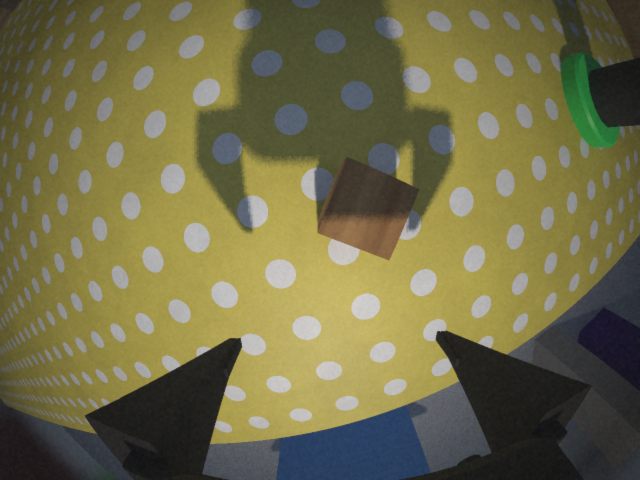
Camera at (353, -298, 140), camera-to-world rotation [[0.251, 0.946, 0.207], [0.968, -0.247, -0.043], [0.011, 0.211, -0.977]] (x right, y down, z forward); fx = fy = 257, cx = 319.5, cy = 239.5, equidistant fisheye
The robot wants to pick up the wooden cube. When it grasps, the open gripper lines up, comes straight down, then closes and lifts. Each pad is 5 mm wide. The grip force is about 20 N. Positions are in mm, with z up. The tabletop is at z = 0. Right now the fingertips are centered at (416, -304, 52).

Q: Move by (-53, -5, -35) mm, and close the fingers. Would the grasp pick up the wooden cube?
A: No
